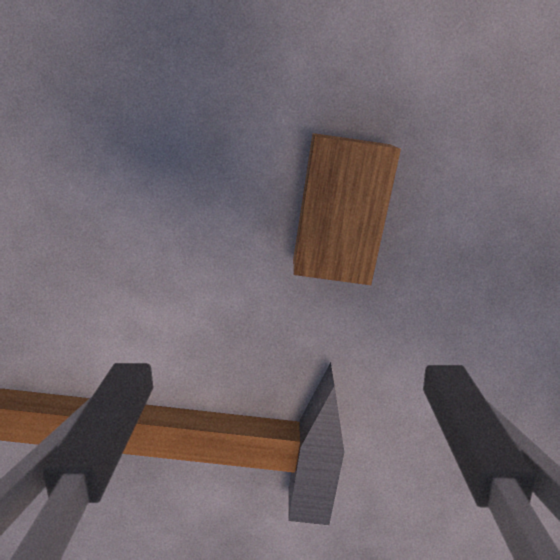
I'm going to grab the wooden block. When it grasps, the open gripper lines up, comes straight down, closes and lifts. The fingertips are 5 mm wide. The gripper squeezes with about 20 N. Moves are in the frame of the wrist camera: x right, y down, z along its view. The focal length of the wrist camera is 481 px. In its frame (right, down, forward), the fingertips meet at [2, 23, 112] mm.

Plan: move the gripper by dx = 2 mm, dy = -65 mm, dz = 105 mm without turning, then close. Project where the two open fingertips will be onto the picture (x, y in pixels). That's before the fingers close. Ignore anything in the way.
[219, 185] and [358, 185]

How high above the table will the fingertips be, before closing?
14 mm

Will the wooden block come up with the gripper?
No
